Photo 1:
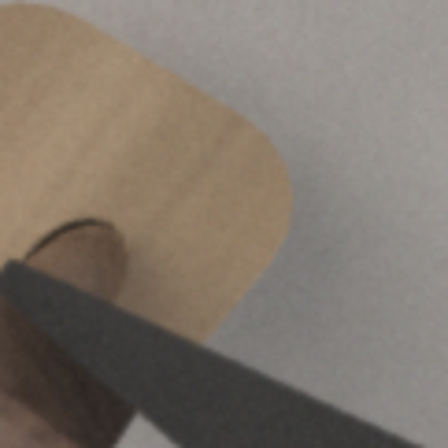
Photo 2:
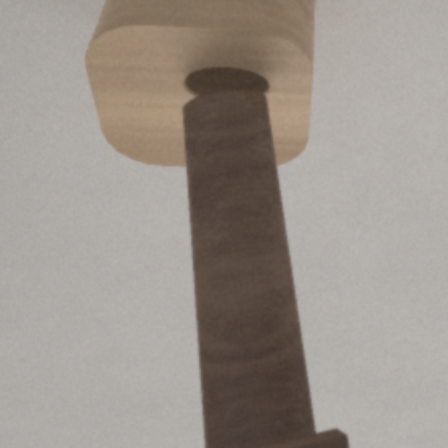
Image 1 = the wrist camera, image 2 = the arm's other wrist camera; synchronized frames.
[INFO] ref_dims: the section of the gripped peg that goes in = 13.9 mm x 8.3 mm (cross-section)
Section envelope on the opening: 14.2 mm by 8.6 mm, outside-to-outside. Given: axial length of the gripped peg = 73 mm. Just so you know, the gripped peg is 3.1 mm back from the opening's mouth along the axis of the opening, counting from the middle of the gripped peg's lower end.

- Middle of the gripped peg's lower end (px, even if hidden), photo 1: [70, 284]
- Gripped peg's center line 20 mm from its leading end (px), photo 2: [237, 215]
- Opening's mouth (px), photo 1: [65, 280]
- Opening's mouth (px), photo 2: [227, 85]
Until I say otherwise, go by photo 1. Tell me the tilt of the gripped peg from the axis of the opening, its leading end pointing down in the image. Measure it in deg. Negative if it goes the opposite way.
-3
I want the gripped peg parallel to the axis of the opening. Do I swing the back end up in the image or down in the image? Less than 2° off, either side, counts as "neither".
Up
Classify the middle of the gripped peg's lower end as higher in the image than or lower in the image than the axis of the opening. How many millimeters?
0 mm
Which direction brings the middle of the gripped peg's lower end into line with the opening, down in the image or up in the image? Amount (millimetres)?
0 mm
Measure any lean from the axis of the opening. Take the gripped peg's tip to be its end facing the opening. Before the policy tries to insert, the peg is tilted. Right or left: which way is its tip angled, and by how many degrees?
Right, 16 degrees
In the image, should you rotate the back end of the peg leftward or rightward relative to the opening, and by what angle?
Rightward, 16°
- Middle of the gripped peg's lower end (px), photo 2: [224, 99]
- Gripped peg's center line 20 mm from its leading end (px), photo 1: [30, 321]
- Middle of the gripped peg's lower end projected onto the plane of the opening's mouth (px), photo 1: [66, 280]
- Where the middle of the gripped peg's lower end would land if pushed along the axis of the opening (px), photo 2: [227, 85]
